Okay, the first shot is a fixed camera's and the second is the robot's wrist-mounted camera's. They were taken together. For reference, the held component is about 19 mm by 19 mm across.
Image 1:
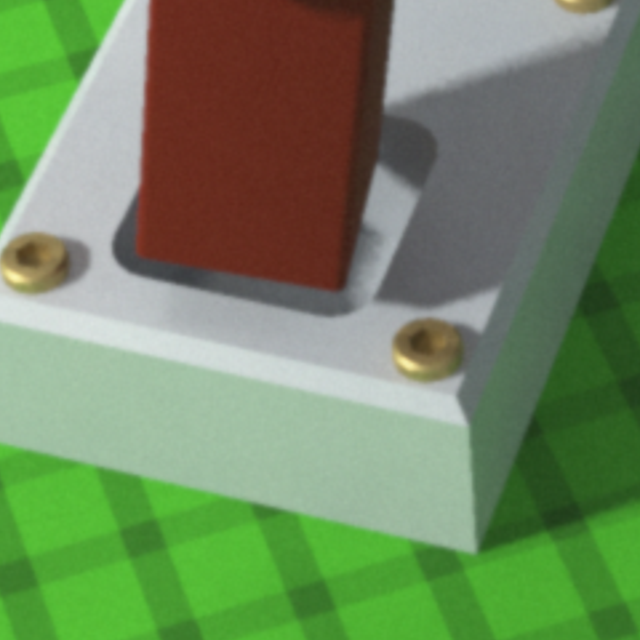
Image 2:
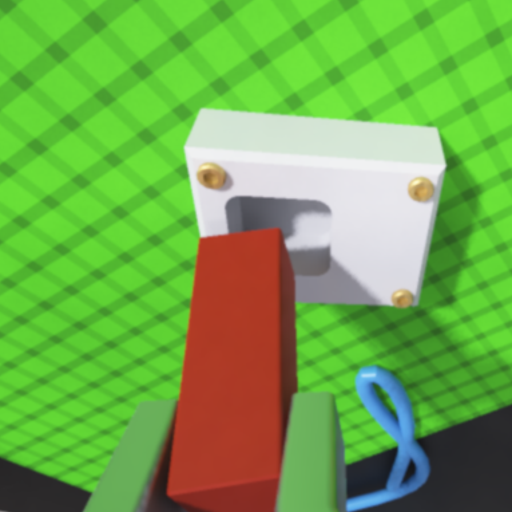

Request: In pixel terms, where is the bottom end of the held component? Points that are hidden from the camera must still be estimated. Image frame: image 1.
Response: (258,206)
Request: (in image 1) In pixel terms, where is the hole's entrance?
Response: (276,196)
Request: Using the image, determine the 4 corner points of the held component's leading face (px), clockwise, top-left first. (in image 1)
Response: (180,122), (373,156), (339,292), (139,257)
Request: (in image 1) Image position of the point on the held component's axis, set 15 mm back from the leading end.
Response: (268,83)
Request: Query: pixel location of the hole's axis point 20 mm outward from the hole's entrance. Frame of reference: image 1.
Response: (259,43)
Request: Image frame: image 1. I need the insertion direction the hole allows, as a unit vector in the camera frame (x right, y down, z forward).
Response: [0.06, 0.68, 0.73]
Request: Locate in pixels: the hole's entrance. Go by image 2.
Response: (280,238)
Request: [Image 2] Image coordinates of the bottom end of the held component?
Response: (249,257)
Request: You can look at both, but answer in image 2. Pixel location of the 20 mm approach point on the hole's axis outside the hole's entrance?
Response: (272,295)
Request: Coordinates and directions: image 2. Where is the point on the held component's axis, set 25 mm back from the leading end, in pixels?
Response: (246,343)
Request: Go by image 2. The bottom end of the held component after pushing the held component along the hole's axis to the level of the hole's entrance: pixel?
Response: (253,241)
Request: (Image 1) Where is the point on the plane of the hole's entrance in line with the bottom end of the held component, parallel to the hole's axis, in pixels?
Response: (263,252)
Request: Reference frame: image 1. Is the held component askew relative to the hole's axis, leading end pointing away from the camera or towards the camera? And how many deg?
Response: 2 degrees towards
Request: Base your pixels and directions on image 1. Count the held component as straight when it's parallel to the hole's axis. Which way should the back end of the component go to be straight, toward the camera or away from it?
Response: Toward the camera, by 2°.
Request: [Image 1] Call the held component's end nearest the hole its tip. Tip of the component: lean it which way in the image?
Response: Right
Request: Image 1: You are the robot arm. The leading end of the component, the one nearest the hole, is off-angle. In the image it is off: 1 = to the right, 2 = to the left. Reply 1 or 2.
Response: 2
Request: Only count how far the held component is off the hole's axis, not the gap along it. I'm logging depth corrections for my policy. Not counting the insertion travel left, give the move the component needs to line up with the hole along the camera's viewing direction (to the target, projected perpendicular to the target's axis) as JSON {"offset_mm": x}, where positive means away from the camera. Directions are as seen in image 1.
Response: {"offset_mm": 7}
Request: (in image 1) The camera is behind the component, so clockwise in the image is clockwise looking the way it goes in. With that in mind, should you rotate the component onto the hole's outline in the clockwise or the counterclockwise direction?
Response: Rotate it in the clockwise direction.
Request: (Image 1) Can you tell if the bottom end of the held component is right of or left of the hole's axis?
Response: Left
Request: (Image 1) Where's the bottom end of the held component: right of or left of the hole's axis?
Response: Left
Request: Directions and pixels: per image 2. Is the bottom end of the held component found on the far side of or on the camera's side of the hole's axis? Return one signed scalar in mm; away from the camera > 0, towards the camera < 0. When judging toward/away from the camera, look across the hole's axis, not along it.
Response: 3
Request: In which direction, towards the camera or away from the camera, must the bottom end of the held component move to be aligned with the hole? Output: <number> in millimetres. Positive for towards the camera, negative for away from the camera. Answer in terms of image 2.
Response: 3
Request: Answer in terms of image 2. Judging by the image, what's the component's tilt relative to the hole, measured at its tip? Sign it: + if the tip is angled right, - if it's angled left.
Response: -6°
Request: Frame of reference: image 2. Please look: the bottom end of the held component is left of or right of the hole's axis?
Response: Left
